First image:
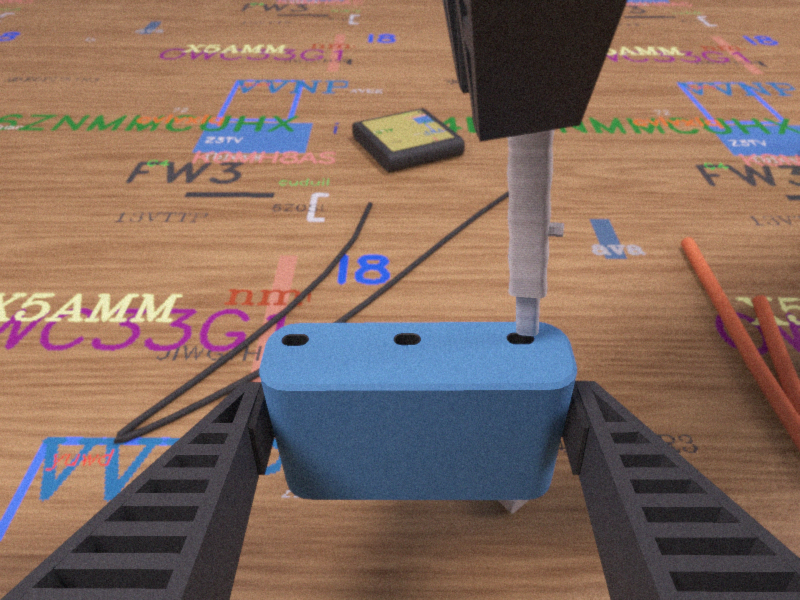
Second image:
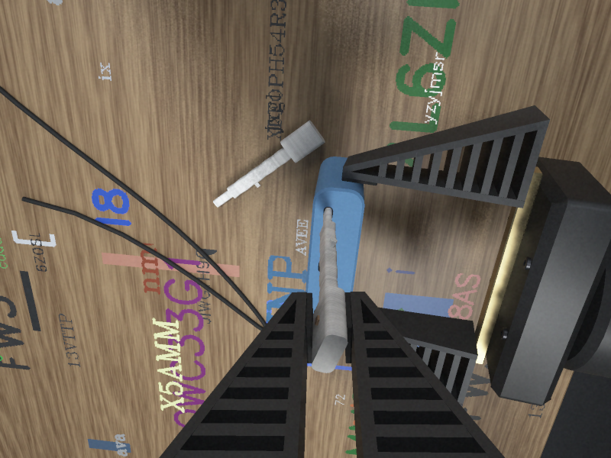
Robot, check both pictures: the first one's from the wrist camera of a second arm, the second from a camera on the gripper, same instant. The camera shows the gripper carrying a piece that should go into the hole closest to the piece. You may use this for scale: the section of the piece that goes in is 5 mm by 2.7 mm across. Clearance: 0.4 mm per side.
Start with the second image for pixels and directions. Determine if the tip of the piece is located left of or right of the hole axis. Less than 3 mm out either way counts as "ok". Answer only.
ok
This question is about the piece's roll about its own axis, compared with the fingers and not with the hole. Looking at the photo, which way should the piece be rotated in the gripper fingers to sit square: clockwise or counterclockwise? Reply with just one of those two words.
counterclockwise
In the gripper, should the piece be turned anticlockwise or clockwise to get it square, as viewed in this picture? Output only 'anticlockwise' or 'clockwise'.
anticlockwise
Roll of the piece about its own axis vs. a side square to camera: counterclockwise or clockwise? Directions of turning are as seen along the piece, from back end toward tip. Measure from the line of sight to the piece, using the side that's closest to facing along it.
Clockwise
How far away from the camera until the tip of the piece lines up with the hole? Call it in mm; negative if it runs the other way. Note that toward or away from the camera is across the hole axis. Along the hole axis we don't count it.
+1.4
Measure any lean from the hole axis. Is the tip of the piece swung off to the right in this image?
No.
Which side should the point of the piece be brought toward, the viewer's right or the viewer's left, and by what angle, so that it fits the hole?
The viewer's right, 4°
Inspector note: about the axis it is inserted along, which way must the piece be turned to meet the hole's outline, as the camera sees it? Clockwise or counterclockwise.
counterclockwise
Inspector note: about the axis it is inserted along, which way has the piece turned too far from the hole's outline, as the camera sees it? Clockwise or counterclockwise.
clockwise
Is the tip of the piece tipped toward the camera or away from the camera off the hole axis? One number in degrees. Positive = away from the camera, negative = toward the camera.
-6
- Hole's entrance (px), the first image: (520, 338)
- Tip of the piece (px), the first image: (527, 331)
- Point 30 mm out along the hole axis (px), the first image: (536, 226)
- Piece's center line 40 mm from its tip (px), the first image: (529, 179)
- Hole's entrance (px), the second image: (328, 213)
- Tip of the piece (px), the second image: (327, 212)
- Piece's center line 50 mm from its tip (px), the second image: (328, 291)
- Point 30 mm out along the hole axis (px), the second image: (323, 248)
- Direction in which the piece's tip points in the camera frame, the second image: [0.03, -0.55, 0.84]
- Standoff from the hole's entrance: 1.8 mm
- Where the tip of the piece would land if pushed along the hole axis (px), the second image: (327, 210)
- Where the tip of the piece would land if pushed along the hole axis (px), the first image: (526, 337)
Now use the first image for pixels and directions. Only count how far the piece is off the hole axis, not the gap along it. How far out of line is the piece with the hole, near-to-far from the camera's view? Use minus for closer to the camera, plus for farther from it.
+0.6 mm
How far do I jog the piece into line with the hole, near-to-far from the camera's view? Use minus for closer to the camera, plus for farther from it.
-0.6 mm
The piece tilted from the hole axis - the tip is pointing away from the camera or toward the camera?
Away
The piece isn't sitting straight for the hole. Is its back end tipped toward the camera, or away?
Toward
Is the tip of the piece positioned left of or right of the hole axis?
Right
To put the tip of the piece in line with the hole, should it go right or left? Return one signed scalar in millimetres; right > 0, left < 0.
-1.3
